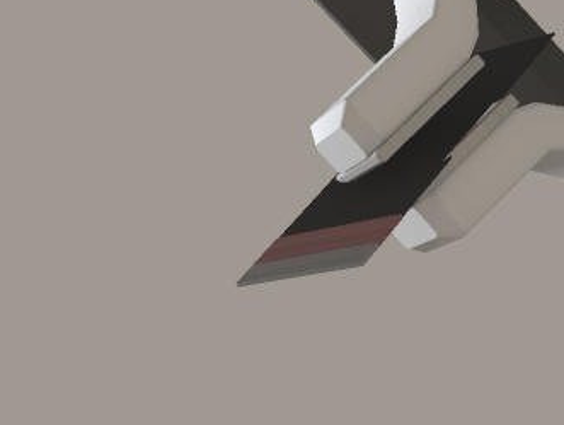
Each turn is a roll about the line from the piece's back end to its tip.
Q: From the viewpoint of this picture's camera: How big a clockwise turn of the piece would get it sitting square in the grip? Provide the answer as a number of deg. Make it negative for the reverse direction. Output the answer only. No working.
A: -20

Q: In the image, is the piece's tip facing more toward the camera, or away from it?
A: toward
